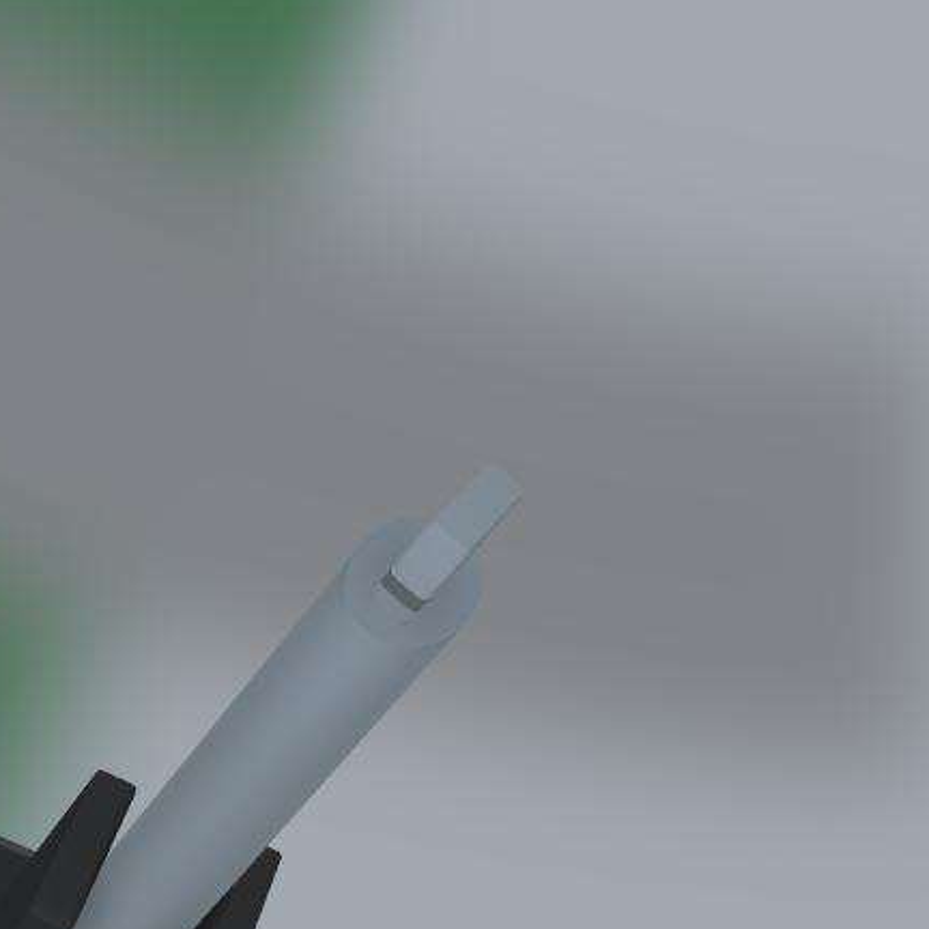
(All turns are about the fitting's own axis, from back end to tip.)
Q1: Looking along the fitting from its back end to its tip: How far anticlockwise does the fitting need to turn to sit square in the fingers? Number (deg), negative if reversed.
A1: -18
